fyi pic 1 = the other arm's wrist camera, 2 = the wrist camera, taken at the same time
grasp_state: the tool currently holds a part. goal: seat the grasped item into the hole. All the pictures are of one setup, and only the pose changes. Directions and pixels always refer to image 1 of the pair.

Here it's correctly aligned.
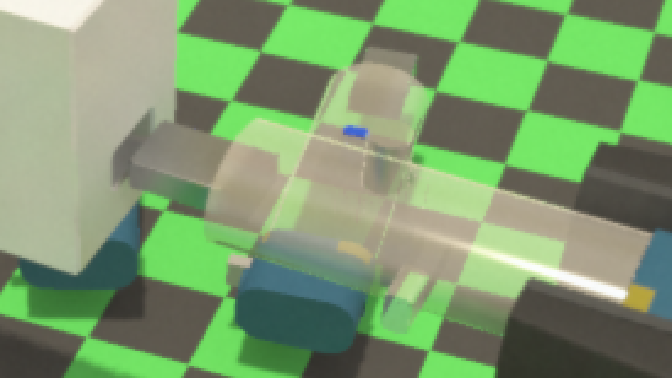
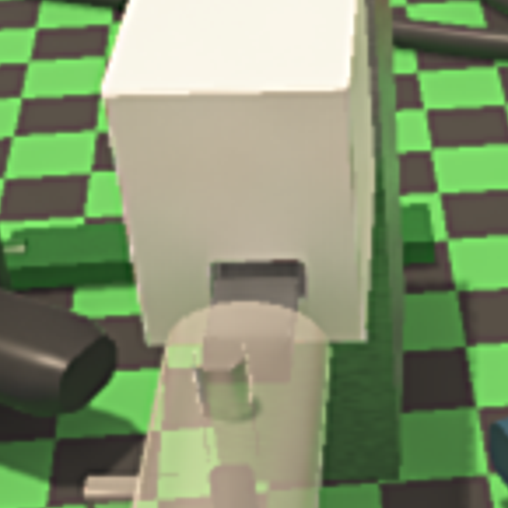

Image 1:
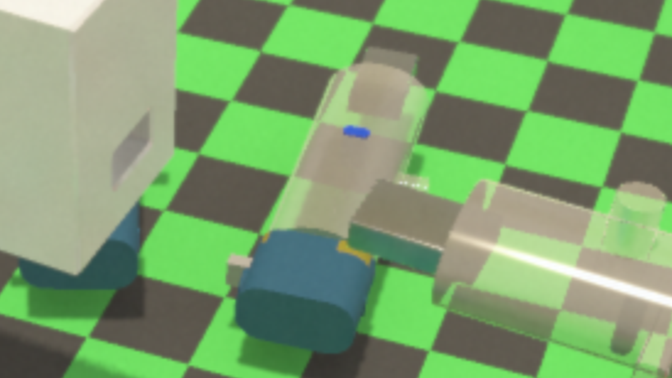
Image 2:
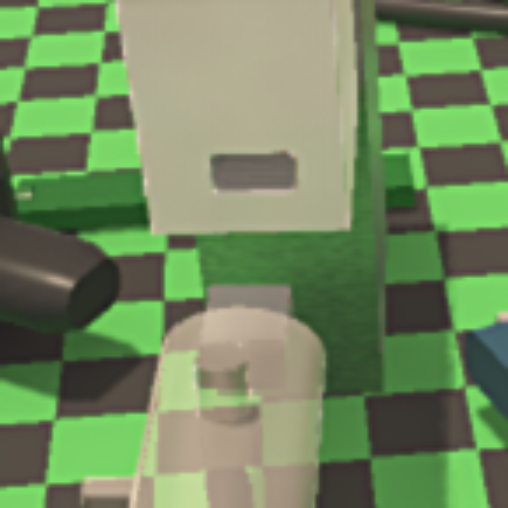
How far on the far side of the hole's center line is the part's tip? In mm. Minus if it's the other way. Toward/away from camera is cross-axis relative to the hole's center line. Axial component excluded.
2

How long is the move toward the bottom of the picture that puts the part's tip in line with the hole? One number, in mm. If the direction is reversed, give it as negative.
1

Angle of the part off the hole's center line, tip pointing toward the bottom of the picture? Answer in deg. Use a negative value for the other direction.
0
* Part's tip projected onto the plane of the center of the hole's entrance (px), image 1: (140, 144)
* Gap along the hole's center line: 25 mm

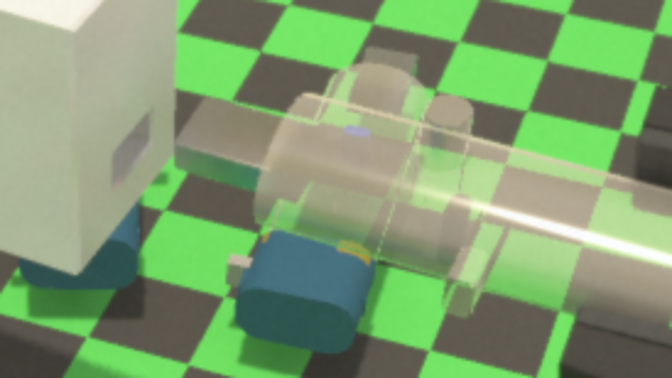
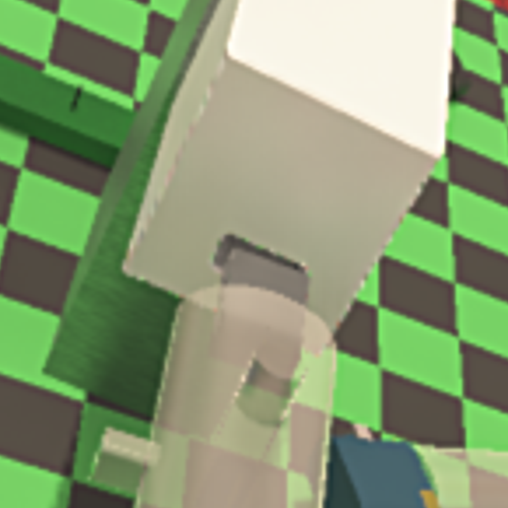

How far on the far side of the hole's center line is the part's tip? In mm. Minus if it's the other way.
-3

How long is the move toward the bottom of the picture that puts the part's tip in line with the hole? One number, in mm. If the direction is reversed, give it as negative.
3

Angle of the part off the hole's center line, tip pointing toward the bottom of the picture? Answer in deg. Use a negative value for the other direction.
1
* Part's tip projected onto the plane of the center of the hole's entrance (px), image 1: (132, 114)
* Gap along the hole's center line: 7 mm
